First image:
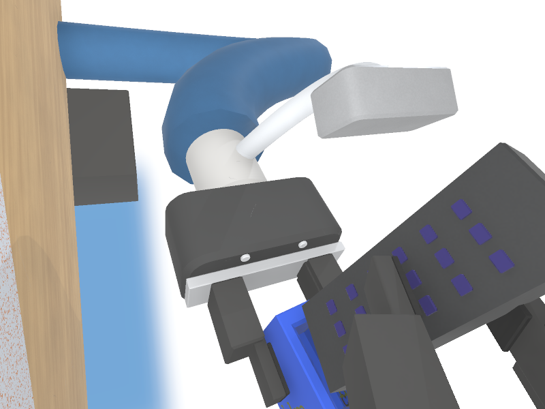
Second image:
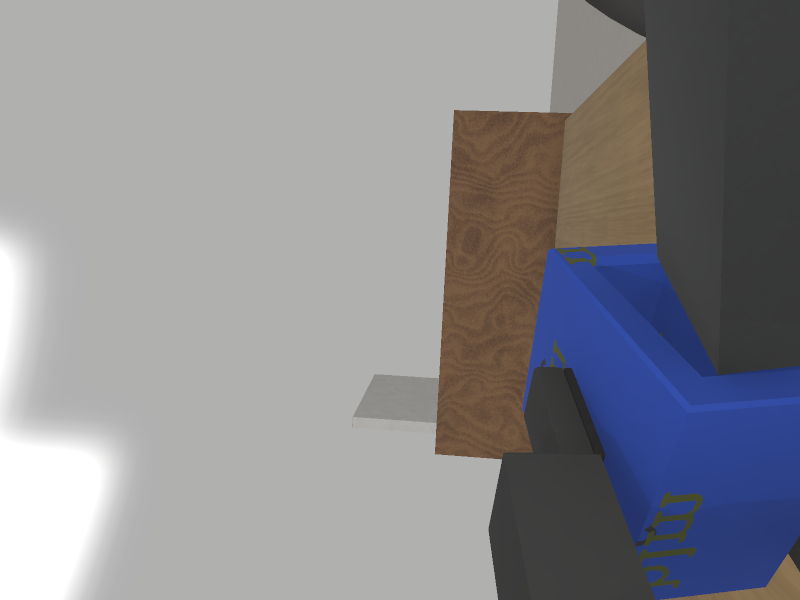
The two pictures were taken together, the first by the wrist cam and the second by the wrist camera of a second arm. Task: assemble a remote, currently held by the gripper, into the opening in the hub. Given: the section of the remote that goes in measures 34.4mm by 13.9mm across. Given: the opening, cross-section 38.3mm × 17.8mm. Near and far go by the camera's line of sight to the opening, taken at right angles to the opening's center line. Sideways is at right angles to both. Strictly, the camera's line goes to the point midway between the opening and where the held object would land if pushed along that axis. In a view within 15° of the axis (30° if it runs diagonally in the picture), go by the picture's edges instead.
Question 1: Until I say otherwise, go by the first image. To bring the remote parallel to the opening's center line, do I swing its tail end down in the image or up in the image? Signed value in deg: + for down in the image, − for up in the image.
9
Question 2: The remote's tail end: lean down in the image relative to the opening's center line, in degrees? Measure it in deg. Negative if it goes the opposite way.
-9
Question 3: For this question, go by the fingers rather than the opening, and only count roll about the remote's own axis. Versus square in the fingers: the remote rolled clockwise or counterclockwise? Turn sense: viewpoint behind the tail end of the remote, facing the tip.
Counterclockwise
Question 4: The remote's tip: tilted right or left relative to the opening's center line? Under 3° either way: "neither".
Left
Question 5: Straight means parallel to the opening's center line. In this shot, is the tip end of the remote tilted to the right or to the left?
It's tilted to the left.
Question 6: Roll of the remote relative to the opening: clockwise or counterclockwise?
Clockwise
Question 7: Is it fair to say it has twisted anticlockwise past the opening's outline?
No
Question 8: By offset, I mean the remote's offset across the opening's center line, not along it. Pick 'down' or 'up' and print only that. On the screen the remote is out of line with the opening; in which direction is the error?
up
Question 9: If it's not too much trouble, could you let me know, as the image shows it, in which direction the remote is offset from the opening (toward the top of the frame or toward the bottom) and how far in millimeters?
Toward the top of the frame, 5 mm
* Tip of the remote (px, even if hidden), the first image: (326, 345)
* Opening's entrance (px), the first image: (336, 360)
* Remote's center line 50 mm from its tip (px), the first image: (419, 285)
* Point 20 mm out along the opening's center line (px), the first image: (358, 347)
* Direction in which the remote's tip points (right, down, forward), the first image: [-0.51, 0.63, 0.58]
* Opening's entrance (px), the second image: (685, 302)
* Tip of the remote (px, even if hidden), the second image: (727, 303)
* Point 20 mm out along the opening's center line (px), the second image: (720, 198)
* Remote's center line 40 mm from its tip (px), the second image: (737, 60)
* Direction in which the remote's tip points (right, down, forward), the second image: [0.31, 0.79, 0.52]
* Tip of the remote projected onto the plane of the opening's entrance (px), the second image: (721, 320)
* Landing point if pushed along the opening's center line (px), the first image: (323, 348)
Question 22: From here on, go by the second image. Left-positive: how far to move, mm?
6 mm
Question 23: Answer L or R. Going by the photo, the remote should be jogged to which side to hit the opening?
L
